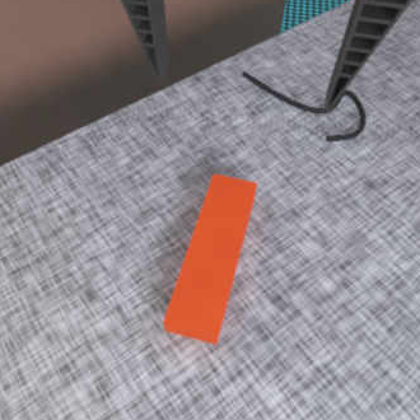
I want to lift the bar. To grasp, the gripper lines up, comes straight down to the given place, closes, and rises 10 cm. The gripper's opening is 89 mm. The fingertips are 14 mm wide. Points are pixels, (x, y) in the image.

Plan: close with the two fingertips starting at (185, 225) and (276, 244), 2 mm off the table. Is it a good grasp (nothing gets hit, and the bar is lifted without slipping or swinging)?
Yes.
